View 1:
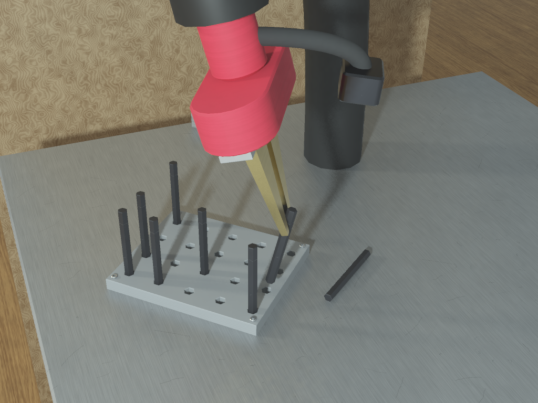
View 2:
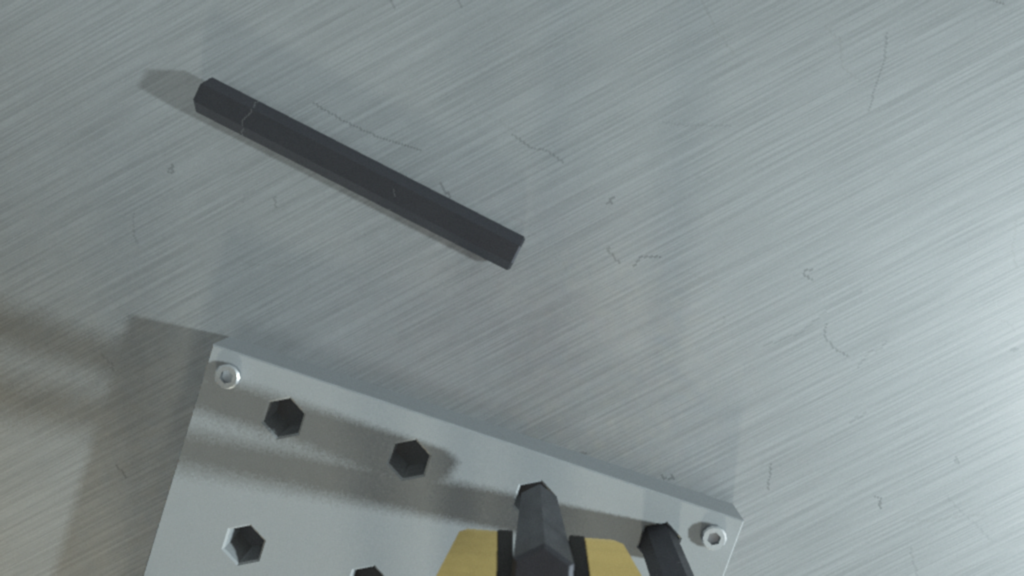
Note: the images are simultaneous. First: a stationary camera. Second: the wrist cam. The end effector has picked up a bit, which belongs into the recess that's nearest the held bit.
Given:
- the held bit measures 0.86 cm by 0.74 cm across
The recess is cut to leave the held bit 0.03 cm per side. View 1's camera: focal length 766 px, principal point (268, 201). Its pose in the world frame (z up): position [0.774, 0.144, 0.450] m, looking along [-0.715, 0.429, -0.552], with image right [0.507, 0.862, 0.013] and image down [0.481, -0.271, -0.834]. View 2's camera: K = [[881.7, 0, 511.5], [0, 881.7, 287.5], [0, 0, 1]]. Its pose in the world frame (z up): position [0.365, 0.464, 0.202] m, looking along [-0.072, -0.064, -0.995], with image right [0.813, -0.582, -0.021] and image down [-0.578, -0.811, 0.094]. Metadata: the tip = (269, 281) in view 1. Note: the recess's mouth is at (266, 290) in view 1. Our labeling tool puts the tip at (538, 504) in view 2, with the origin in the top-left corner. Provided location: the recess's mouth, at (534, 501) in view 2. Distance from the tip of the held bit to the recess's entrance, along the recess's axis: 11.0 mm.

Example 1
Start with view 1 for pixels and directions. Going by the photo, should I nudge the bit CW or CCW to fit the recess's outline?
Nudge it 14° CW.
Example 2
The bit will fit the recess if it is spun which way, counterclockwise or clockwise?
clockwise
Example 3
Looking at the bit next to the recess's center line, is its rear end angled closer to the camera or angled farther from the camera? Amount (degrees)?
Closer, 1 deg
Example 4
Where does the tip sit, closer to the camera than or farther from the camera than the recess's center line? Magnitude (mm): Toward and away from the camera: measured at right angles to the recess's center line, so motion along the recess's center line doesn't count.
Closer, 1.0 mm
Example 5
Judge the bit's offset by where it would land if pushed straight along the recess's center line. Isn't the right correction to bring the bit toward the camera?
No
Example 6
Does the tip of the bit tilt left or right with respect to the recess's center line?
Left
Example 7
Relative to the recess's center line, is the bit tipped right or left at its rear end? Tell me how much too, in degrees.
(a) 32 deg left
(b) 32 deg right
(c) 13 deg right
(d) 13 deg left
c
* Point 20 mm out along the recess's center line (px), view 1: (266, 272)
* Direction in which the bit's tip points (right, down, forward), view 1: [-0.23, 0.80, 0.55]
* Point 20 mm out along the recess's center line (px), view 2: (534, 534)
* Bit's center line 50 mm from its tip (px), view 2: (540, 542)
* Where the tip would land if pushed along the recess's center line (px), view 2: (537, 487)
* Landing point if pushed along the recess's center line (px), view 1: (269, 290)
